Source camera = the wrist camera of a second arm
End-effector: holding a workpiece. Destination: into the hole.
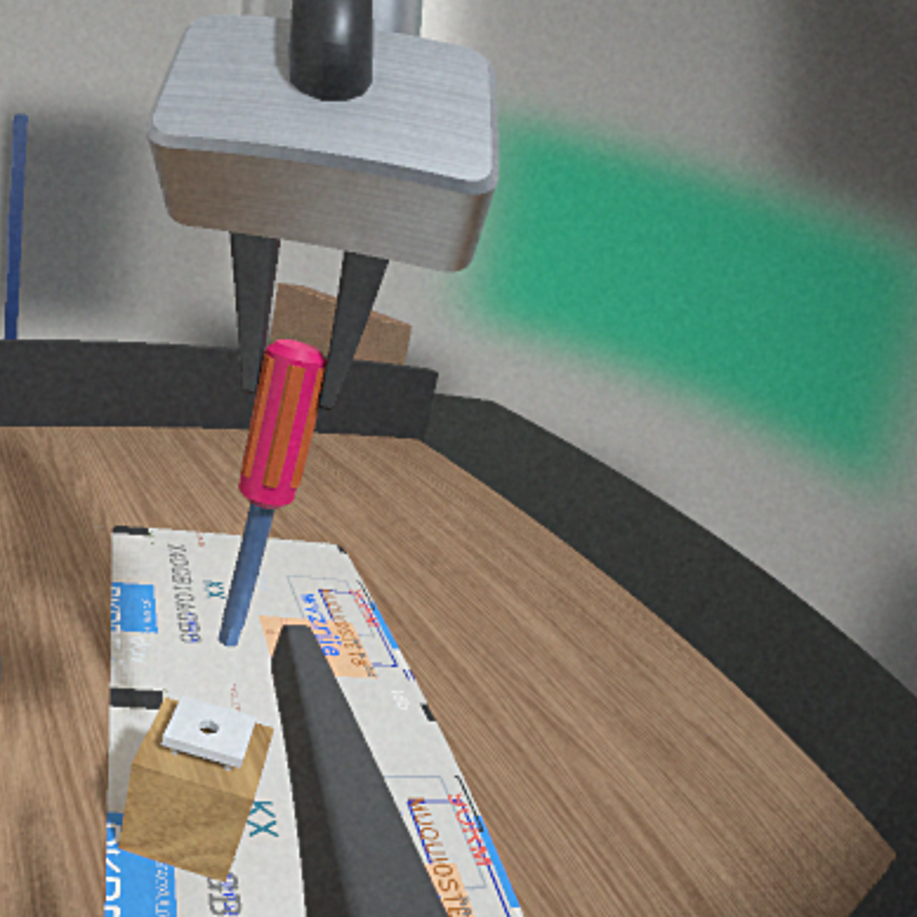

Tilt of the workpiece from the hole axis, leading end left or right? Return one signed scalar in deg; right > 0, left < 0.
-3
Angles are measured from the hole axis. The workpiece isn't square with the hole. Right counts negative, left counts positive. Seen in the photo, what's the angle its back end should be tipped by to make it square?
3°
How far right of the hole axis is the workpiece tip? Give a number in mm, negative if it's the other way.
0.3
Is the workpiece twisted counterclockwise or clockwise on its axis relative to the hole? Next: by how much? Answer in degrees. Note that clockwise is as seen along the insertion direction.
Unclear from this view: somewhere between 22° clockwise and 17° counterclockwise. A closer look or another angle would help.
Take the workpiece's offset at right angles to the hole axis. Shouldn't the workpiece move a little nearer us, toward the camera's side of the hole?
Yes
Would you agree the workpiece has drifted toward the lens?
No
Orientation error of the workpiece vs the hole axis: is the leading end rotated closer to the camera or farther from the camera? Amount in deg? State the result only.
Farther, 1°
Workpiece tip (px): (228, 641)
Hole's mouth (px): (208, 725)
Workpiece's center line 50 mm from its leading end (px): (256, 532)
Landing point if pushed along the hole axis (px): (210, 720)
